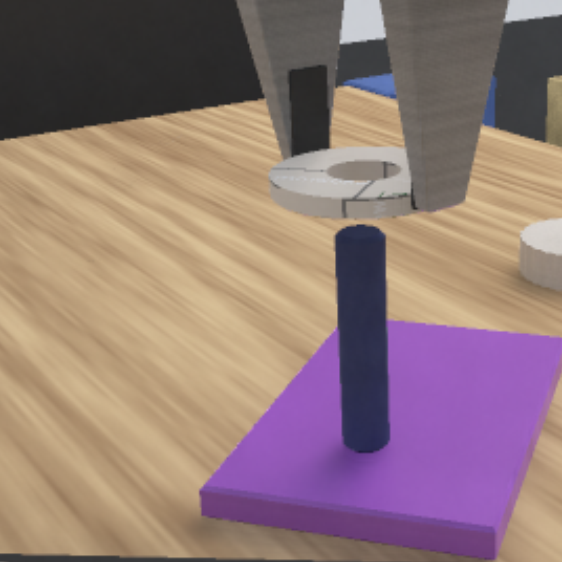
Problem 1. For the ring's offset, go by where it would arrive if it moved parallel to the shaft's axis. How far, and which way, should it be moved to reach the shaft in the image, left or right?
1.3 mm left
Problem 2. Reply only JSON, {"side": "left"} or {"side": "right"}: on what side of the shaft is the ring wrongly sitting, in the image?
{"side": "right"}
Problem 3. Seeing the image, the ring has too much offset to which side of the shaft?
The right
